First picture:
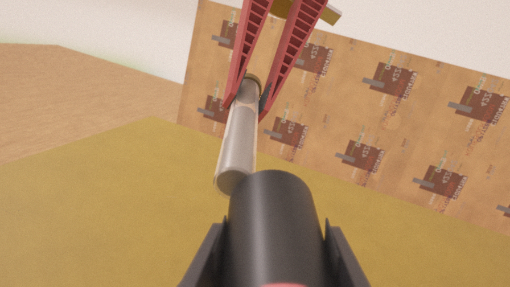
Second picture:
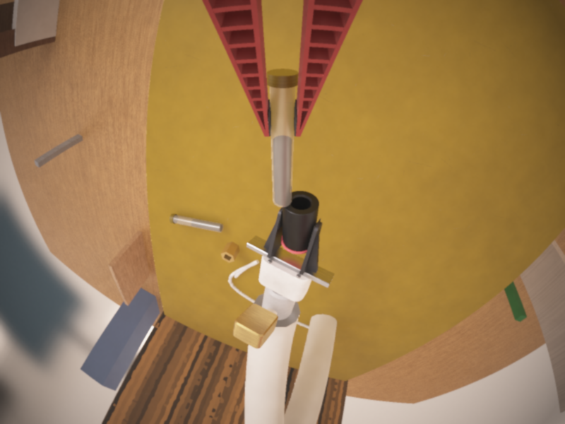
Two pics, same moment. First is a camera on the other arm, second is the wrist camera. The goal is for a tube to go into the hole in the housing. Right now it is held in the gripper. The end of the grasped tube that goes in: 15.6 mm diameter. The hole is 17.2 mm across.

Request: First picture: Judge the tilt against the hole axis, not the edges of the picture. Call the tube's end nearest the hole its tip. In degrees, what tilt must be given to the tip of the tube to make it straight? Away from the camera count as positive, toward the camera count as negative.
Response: -2.8°
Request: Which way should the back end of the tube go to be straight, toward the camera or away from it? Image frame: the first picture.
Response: Away from the camera, by 2.8°.
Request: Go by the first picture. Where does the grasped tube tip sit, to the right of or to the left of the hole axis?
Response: left
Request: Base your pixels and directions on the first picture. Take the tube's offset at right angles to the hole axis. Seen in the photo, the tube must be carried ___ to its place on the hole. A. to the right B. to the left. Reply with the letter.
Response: A
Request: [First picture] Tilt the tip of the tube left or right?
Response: Right
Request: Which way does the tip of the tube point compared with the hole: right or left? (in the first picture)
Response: Left
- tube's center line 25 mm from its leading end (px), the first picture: (238,150)
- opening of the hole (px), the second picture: (301,201)
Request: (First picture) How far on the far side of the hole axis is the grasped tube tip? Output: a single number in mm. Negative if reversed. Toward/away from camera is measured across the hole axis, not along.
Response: -7.8
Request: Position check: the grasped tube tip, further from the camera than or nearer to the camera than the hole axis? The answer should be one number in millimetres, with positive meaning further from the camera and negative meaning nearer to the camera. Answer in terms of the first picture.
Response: -7.8
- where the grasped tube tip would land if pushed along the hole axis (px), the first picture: (233,187)
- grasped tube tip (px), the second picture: (282,201)
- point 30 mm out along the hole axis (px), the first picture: (268,164)
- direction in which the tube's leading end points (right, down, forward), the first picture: [-0.03, 0.49, -0.87]
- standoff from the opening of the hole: 1.0 mm
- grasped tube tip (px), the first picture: (233,185)
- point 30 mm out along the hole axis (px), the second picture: (302,173)
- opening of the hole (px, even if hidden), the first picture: (271,204)
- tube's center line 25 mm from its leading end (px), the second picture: (282,178)
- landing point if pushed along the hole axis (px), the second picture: (282,202)
